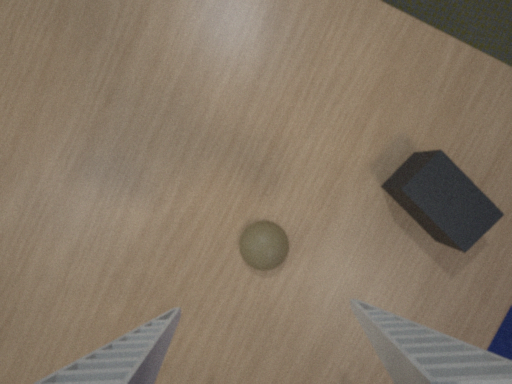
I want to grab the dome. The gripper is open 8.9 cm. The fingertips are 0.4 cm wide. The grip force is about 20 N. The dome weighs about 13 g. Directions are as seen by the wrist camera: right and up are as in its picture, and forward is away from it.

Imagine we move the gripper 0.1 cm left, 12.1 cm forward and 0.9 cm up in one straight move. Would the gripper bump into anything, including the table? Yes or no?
Yes

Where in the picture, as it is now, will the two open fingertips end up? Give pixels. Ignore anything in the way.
(211, 251) and (309, 246)

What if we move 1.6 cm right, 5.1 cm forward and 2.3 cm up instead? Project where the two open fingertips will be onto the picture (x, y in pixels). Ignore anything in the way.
(221, 249) and (351, 243)

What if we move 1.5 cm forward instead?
(187, 301) and (342, 294)
